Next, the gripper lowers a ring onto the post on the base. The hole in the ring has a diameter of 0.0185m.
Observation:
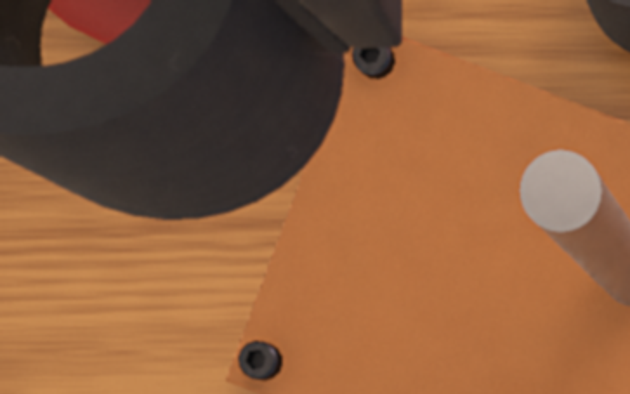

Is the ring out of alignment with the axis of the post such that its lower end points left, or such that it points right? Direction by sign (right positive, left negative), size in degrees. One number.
-7.9
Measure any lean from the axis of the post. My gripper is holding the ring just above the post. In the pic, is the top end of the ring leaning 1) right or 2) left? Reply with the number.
1
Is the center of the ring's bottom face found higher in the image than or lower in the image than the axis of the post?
Lower
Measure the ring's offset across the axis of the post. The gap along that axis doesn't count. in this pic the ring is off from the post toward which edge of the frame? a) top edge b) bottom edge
b
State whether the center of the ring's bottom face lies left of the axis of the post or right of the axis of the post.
Left
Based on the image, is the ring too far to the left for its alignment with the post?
Yes
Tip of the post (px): (560, 190)
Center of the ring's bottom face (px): (168, 55)
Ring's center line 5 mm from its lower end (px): (126, 19)
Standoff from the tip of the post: 36.5 mm
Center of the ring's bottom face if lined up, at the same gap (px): (416, 19)
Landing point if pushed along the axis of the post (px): (399, 213)
